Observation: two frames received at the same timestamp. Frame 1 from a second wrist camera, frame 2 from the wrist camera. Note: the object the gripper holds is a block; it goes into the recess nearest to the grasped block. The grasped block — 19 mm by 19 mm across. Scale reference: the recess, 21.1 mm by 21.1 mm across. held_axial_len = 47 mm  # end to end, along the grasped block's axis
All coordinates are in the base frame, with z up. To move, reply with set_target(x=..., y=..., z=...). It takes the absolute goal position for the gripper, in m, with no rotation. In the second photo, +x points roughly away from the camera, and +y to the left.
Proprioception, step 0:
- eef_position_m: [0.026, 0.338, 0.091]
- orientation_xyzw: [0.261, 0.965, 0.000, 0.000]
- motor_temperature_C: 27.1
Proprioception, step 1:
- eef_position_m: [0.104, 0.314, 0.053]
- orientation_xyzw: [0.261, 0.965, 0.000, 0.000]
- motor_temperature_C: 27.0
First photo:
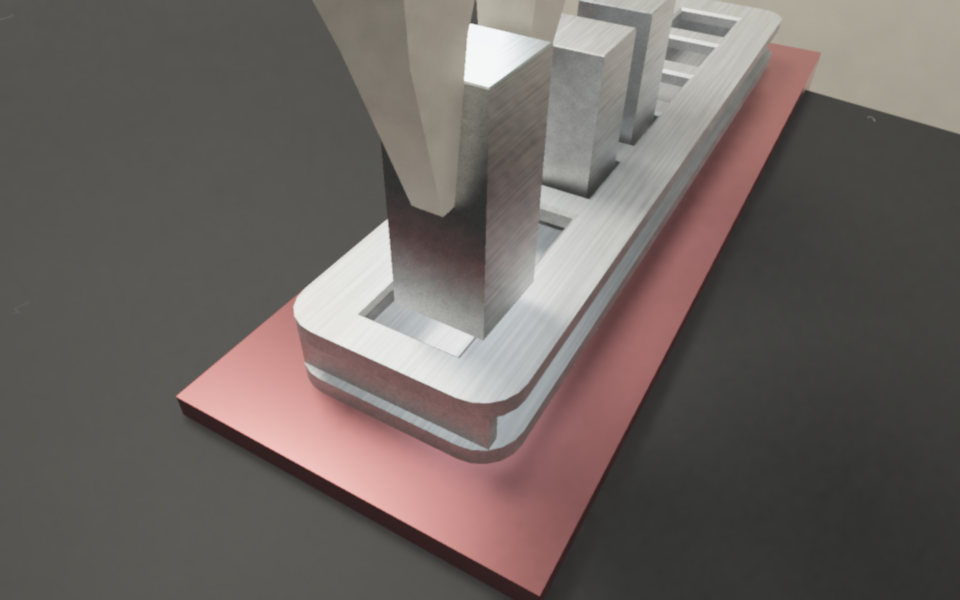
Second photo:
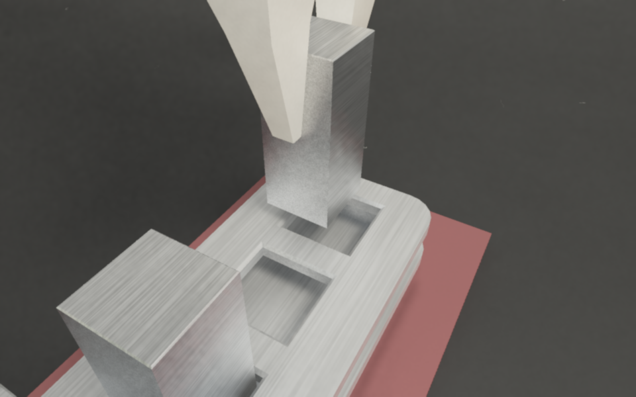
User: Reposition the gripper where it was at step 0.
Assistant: set_target(x=0.026, y=0.338, z=0.091)
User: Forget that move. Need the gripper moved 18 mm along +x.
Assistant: set_target(x=0.122, y=0.314, z=0.053)
